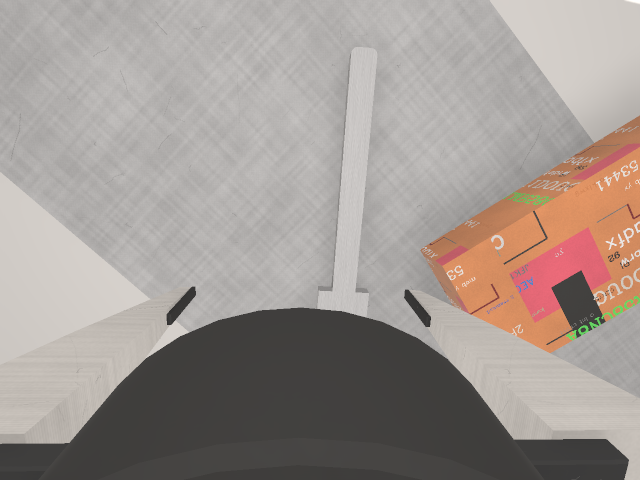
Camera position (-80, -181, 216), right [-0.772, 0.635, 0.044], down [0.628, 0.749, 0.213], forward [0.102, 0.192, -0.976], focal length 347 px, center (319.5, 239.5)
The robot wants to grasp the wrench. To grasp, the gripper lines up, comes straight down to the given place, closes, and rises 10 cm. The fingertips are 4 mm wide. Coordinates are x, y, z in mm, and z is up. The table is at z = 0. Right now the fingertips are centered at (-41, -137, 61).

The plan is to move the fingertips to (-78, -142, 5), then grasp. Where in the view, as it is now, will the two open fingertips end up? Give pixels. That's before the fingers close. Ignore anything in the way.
(262, 213) and (420, 217)

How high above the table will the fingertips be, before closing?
5 mm

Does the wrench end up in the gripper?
Yes.
